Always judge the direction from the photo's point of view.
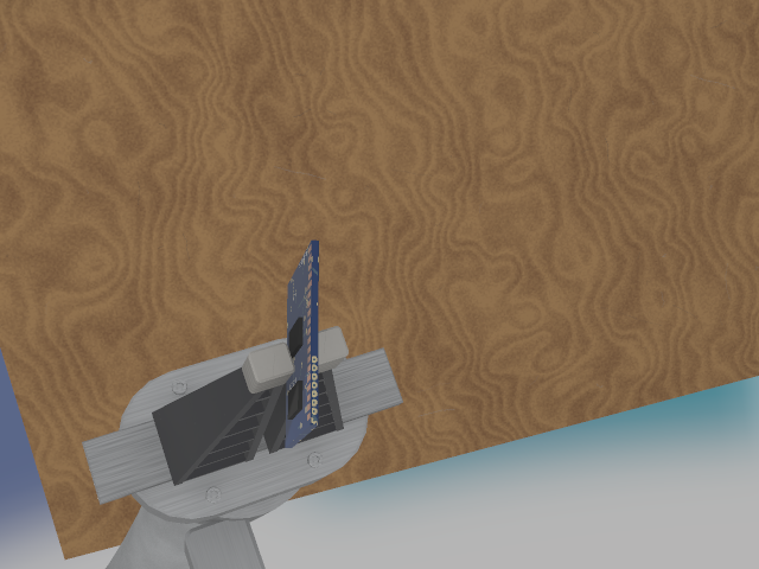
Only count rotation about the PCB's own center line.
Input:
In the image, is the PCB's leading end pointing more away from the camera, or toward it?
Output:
toward

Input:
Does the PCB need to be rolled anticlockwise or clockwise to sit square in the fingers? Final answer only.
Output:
anticlockwise
